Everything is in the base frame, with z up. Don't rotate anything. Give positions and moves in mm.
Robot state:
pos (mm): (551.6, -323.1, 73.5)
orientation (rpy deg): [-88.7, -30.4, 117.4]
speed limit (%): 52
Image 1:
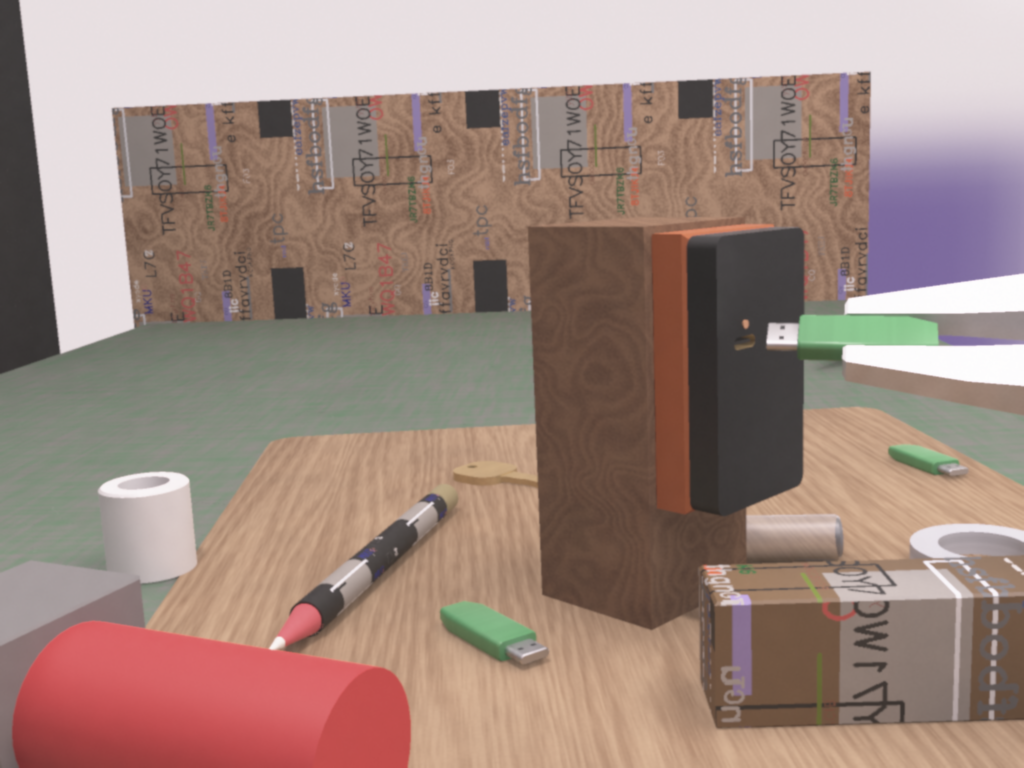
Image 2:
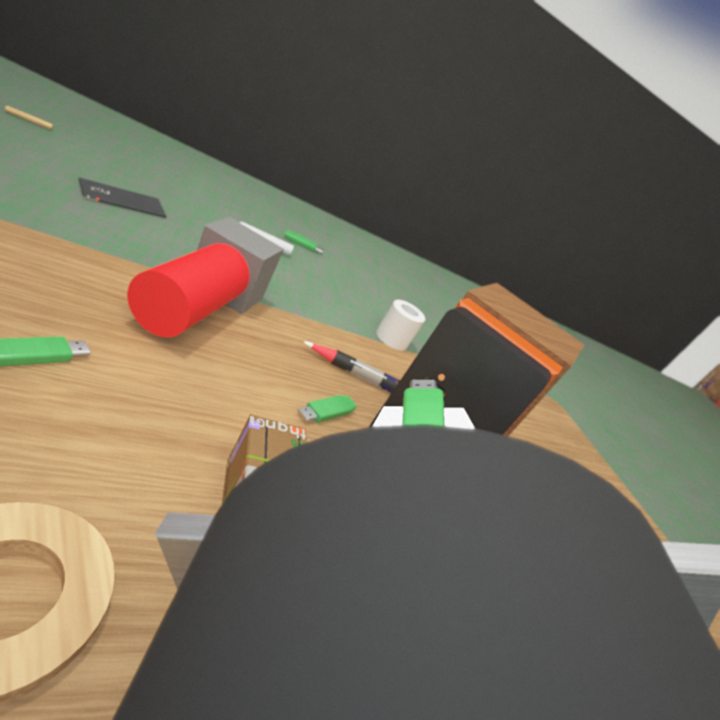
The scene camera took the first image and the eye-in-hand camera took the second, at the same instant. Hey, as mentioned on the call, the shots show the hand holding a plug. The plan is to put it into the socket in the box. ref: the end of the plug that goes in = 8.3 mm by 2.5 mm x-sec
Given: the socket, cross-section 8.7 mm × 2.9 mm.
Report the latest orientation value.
[-88.7, -30.4, 117.4]

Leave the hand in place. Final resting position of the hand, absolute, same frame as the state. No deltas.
(551.6, -323.1, 73.5)
